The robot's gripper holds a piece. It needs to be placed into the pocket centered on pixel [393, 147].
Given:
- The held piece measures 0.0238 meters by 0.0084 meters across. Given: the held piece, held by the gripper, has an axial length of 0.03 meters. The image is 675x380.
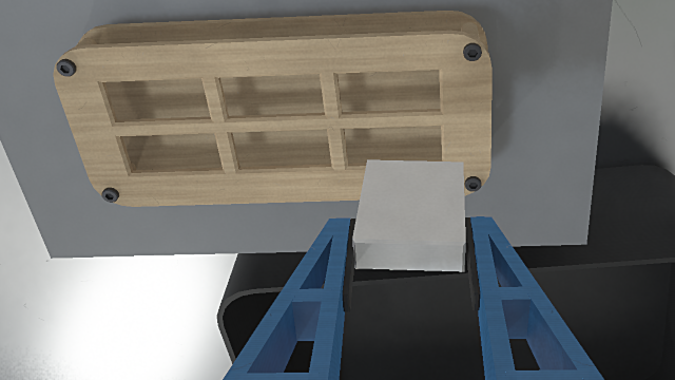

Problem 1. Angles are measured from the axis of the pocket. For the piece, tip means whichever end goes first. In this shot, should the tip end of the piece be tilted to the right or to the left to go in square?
It should be tilted to the left.
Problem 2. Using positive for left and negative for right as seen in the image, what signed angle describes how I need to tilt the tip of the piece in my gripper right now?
2°
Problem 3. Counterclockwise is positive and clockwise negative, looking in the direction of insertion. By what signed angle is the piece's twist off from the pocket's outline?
-2°
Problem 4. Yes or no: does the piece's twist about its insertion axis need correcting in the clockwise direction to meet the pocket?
No
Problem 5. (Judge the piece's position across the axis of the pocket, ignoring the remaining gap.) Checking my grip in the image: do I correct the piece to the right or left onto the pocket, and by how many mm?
Left, 6.3 mm
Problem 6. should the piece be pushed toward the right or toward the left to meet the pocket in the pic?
toward the left
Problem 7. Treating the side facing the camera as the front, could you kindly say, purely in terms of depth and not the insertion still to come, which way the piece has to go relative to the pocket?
Toward the back
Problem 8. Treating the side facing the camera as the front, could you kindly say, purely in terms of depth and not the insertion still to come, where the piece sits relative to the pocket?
In front of it
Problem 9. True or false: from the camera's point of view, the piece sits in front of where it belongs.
True
